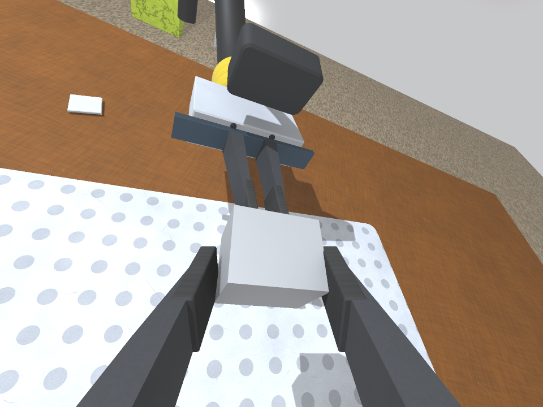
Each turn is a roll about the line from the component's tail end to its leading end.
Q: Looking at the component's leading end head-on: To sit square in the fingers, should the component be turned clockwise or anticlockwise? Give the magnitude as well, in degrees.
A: 19.3° clockwise
